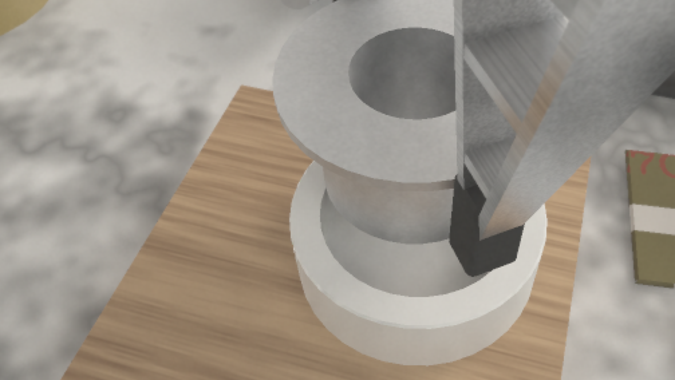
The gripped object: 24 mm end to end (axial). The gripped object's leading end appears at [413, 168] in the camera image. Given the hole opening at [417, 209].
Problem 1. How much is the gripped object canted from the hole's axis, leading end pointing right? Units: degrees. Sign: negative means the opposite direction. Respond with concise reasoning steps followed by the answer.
Leading end at [413, 168]
20 mm back along its center line: [414, 88]
If it were straight, that would be at [414, 88]
The difference has a component of 0.0 px left
At about 6.38 px/mm, that's 0.0 / 6.38 = 0.0 mm
Its top leans asin(0.0 / 20) = 0° that way
Answer: 0
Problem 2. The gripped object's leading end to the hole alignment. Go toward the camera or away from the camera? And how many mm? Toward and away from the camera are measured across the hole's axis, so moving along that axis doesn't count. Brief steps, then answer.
Leading end at [413, 168], hole at [417, 209]
Gap along the axis ≈ 4.4 mm
Pushed straight in, it lands at [413, 183]
Its miss has a component of 25.9 px away from the camera
Scale that way ≈ 4.42 px/mm
Offset = 25.9 / 4.42 = 5.9 mm
Answer: toward, 5.9 mm
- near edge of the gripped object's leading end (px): [411, 243]
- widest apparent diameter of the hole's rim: 196 px
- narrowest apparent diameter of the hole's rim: 159 px
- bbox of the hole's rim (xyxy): [320, 136, 516, 296]
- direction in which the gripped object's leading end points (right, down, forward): [0.01, 0.64, 0.77]
